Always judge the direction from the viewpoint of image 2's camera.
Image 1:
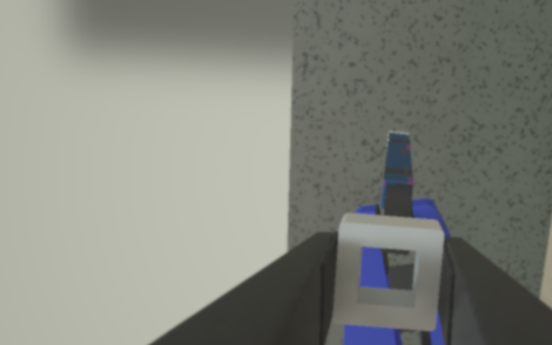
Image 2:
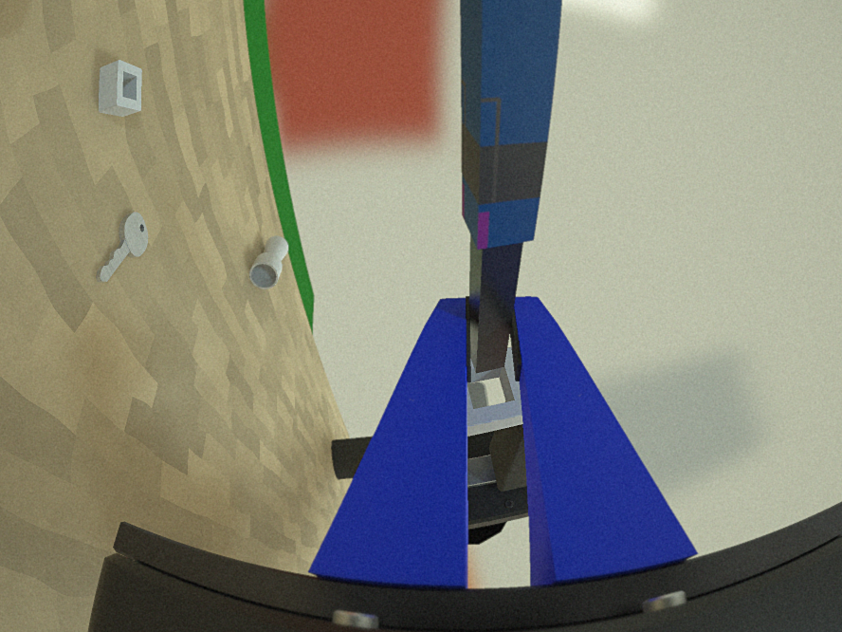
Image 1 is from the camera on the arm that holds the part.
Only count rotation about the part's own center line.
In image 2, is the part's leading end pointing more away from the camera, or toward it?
toward

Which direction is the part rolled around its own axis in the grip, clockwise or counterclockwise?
counterclockwise
